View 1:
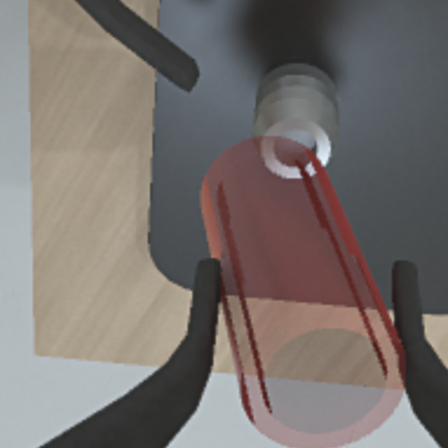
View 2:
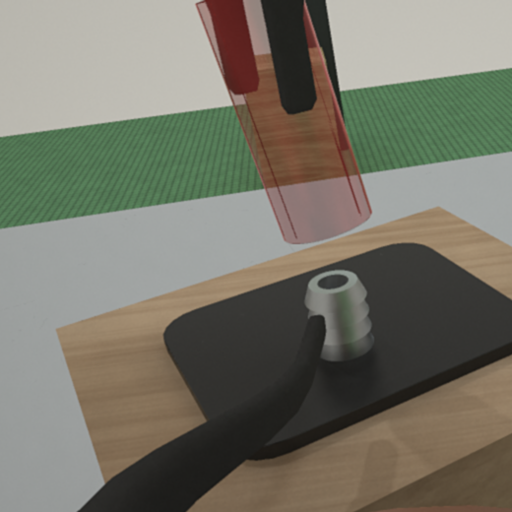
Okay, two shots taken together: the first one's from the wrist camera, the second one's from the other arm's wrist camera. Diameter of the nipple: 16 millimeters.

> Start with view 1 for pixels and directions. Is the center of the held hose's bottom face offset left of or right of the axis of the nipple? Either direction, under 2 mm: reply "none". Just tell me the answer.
left
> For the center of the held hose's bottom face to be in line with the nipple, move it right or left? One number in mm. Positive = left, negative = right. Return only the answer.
-5
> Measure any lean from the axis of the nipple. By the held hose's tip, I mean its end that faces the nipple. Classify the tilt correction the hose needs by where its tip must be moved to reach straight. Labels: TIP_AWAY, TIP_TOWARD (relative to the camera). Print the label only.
TIP_TOWARD
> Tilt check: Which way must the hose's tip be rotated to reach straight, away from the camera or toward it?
The tip must be rotated 5.2° toward the camera.
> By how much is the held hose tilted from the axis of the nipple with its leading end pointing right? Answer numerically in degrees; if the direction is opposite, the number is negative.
-10.0
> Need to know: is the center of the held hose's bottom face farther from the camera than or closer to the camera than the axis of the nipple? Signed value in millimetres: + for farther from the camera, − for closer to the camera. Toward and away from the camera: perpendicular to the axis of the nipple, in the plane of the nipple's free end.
-1
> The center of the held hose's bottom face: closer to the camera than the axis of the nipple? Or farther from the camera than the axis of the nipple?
closer
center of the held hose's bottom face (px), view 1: [265, 195]
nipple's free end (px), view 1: [295, 149]
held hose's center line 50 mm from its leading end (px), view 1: [319, 365]
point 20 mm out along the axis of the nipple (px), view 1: [293, 208]
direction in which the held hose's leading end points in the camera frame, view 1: [-0.15, -0.47, 0.87]
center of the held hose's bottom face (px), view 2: [328, 225]
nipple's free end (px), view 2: [332, 281]
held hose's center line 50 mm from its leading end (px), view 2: [252, 8]
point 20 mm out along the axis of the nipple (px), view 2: [319, 208]
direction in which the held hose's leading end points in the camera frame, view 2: [0.25, 0.88, 0.39]
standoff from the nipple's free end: 17 mm
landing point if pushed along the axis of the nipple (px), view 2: [339, 289]
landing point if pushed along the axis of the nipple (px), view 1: [268, 144]
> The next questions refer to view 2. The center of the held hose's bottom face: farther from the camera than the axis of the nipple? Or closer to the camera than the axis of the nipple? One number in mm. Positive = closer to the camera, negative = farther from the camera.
5
